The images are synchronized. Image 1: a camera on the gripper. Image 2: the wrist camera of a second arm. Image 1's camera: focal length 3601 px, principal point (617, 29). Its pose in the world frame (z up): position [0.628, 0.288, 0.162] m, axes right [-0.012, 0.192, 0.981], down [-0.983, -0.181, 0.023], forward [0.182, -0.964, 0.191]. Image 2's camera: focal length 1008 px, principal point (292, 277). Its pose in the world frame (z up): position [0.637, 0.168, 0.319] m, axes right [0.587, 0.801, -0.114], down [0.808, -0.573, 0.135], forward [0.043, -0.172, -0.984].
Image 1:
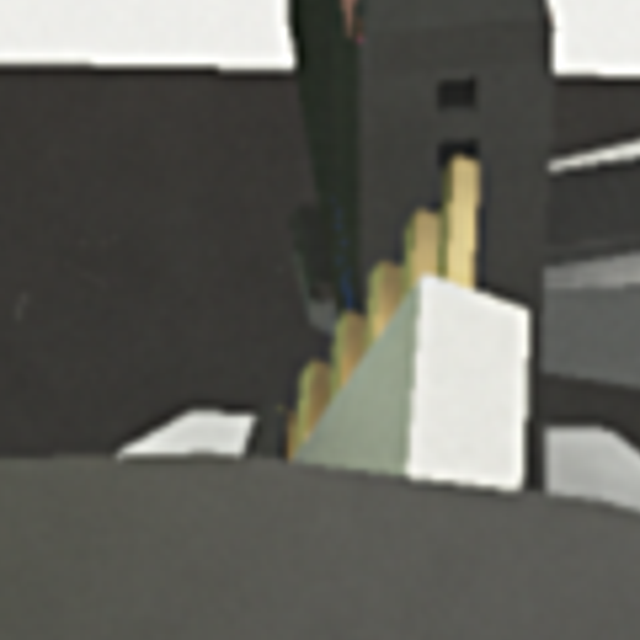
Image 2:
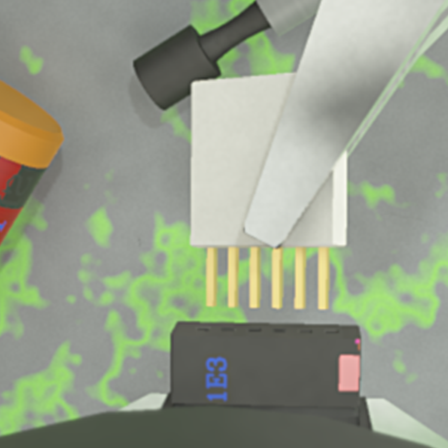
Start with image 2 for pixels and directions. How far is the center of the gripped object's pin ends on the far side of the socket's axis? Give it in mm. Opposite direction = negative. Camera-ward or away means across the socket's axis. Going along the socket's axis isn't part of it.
4
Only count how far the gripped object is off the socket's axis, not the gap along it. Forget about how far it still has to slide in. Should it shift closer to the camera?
Yes
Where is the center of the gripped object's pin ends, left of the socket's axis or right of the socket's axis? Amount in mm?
0 mm
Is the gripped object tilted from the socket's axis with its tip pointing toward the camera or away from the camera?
toward
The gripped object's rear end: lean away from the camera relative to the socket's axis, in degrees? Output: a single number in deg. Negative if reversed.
11
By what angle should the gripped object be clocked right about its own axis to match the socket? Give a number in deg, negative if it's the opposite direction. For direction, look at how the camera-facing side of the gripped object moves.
25
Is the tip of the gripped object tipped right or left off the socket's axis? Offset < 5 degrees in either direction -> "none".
none
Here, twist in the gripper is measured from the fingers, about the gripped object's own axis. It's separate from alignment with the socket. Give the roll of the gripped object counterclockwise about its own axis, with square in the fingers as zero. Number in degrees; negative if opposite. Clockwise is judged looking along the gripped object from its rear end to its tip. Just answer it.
-25
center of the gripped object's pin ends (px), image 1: (370, 297)
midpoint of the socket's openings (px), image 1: (453, 246)
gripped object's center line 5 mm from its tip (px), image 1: (362, 387)
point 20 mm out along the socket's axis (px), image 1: (532, 615)
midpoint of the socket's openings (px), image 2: (266, 329)
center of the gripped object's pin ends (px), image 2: (266, 307)
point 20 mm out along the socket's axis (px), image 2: (268, 183)
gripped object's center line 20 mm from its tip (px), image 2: (267, 164)
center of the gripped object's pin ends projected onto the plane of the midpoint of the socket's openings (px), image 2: (266, 323)
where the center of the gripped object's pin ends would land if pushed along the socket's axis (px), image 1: (363, 259)
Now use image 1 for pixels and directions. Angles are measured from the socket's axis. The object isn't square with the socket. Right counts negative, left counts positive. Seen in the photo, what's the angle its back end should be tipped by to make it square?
-11°
